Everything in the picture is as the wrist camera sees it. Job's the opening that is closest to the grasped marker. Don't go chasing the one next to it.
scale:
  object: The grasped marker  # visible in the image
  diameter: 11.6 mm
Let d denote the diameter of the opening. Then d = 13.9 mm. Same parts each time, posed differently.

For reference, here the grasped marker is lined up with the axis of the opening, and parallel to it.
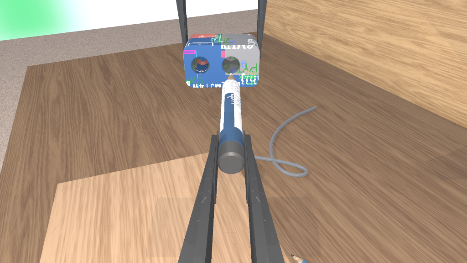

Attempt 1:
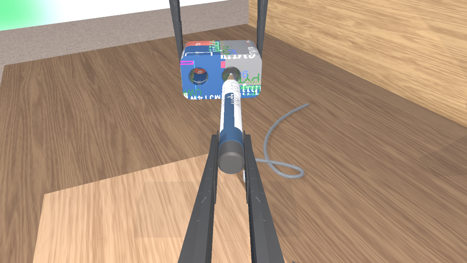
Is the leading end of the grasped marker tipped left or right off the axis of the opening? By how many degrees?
Right, 3°
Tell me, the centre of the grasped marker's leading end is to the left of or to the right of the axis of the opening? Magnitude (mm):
Left, 0.1 mm
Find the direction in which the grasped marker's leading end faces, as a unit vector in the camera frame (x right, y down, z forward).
[-0.01, -0.51, 0.86]

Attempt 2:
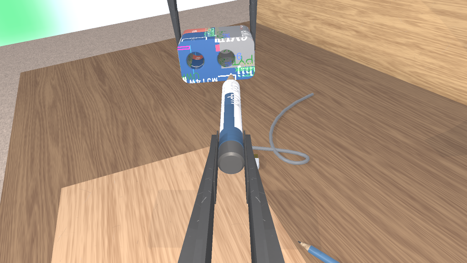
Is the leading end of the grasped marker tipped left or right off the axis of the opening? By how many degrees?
Right, 2°
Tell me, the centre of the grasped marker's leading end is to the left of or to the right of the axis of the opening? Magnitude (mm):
Right, 2.5 mm
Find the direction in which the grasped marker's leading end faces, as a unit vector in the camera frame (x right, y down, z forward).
[-0.01, -0.51, 0.86]

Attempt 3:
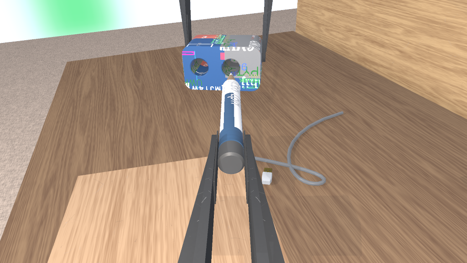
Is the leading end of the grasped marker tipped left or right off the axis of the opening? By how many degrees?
Left, 7°
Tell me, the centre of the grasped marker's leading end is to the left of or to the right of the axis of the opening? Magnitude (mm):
Right, 1.6 mm
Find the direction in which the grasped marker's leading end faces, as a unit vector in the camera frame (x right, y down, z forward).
[-0.01, -0.51, 0.86]

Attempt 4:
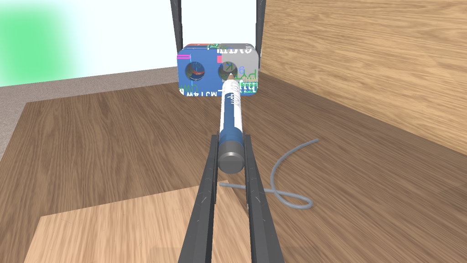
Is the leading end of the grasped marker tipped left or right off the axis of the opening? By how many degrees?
0°
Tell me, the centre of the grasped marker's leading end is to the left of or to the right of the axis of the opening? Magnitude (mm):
Right, 2.3 mm
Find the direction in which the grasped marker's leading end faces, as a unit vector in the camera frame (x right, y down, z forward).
[-0.01, -0.51, 0.86]

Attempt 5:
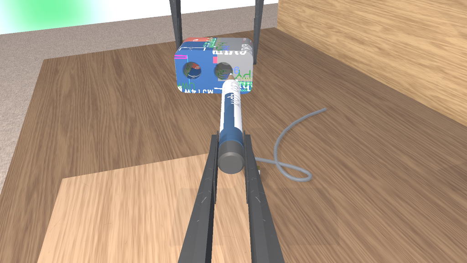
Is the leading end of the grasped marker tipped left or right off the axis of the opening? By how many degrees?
Left, 3°
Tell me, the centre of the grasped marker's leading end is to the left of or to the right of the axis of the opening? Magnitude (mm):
Right, 5.8 mm
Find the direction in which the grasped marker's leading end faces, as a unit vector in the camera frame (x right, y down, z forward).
[-0.01, -0.51, 0.86]

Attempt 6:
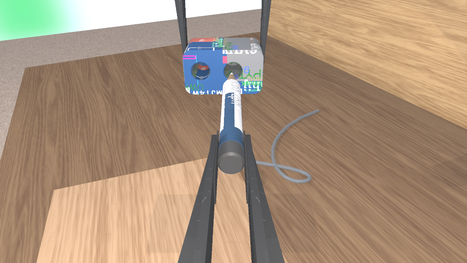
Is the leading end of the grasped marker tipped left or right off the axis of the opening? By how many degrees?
0°
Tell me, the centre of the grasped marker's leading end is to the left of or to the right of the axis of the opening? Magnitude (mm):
Left, 1.1 mm
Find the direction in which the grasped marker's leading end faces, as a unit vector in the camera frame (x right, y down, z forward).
[0.00, -0.51, 0.86]

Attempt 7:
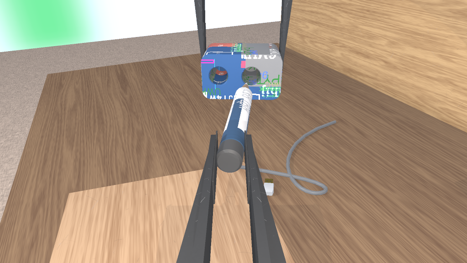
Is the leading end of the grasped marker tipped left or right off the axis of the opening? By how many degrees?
Right, 3°
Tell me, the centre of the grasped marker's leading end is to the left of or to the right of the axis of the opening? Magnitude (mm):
Left, 3.6 mm
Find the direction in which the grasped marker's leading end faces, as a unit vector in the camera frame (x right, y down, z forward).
[0.11, -0.44, 0.89]
